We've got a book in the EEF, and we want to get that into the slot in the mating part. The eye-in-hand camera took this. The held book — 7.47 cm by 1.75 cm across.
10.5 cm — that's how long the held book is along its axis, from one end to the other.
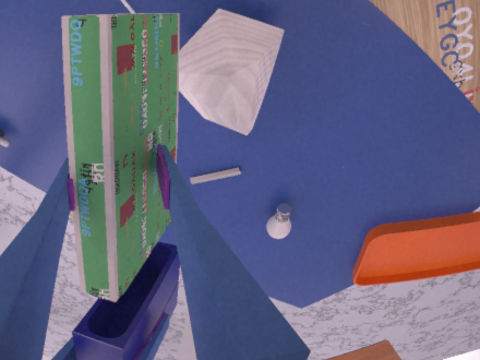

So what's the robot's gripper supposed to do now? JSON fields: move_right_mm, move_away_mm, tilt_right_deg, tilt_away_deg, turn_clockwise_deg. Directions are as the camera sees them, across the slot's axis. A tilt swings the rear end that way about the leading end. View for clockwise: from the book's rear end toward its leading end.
{"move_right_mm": -0.2, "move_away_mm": 0.2, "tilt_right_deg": 0, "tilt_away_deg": 0, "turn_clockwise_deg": 0}
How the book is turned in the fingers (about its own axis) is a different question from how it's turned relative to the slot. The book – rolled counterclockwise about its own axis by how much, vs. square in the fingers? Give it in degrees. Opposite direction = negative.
-25
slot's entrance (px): (134, 284)
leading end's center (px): (134, 247)
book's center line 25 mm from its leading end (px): (133, 202)
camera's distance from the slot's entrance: 19.2 cm
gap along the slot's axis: 24 mm
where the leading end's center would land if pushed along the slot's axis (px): (134, 284)
